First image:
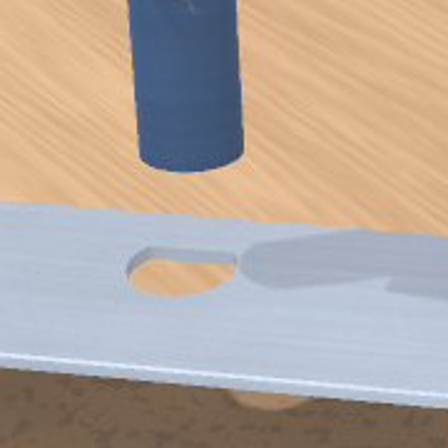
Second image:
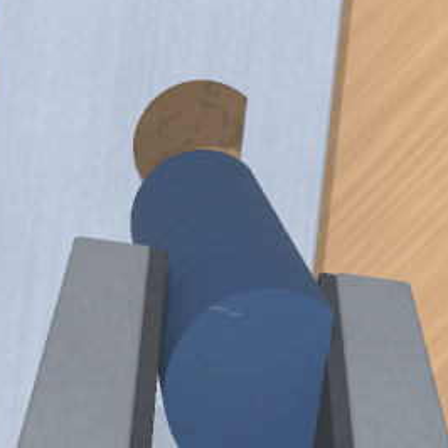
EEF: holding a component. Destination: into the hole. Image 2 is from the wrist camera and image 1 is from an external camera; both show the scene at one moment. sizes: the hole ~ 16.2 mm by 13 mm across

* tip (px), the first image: (191, 151)
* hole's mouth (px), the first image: (181, 266)
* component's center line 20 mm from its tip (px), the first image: (183, 17)
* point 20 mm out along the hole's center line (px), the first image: (169, 145)
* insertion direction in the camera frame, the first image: [0.02, 0.85, 0.52]
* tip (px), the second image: (201, 220)
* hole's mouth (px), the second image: (200, 147)
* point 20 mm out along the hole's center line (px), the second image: (206, 189)
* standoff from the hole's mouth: 1.9 cm
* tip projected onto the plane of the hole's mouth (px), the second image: (196, 176)
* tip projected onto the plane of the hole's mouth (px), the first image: (203, 268)

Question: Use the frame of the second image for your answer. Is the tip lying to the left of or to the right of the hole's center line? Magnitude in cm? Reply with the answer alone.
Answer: 0.0 cm

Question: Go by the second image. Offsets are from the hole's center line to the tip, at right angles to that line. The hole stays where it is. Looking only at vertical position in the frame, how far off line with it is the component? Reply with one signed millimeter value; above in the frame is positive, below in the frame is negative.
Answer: -3 mm

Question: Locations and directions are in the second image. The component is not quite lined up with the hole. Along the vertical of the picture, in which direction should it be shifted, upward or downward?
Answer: Upward

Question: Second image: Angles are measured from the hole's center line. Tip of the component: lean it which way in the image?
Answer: Right

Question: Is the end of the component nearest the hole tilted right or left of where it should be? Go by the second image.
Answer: left

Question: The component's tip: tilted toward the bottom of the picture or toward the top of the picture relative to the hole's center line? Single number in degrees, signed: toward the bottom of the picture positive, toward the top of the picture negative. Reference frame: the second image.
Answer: -1

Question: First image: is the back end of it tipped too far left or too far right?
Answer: right

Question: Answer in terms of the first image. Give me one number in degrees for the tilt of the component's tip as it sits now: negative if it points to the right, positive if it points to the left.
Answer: +2°
